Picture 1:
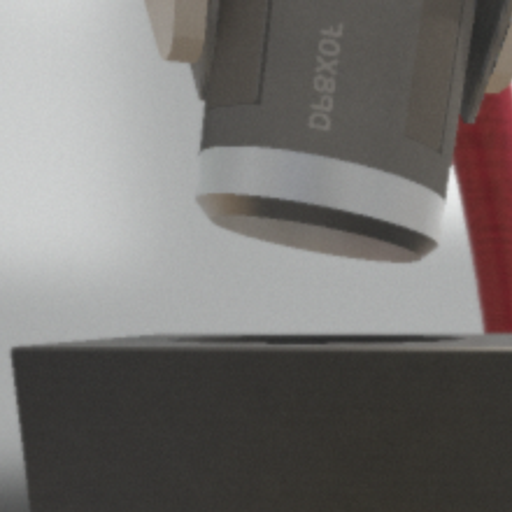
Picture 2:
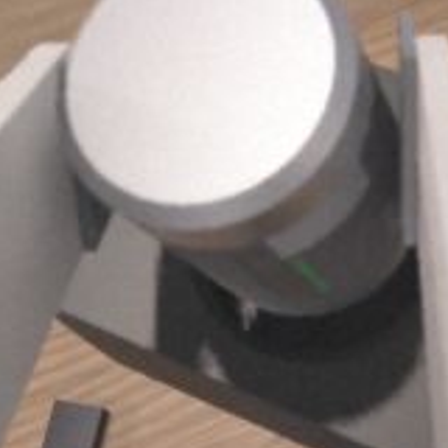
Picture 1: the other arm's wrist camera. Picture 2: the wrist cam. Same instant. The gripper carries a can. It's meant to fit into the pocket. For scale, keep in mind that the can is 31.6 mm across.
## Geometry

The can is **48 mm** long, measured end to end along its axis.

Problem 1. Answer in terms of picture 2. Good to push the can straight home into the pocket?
Not yet. Tilt the can's back end 10° to the right, pivoting on its leading end. Then slide it straight in.

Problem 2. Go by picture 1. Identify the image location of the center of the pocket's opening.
(319, 338)

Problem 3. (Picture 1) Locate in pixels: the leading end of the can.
(317, 240)

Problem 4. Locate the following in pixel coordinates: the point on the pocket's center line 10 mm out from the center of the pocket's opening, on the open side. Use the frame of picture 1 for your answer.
(316, 260)

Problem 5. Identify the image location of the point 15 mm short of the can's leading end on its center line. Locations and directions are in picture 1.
(332, 119)

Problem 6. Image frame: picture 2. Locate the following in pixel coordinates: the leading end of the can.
(310, 204)

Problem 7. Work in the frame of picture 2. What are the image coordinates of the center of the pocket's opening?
(317, 227)

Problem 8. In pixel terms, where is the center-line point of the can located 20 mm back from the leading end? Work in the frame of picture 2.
(272, 158)

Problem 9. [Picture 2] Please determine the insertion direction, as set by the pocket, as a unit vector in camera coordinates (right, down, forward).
[0.01, 0.37, 0.93]

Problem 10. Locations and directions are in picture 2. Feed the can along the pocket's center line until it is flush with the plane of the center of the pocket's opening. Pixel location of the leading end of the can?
(315, 228)

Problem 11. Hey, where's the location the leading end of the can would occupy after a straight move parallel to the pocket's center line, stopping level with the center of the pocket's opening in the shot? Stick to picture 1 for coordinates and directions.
(320, 338)
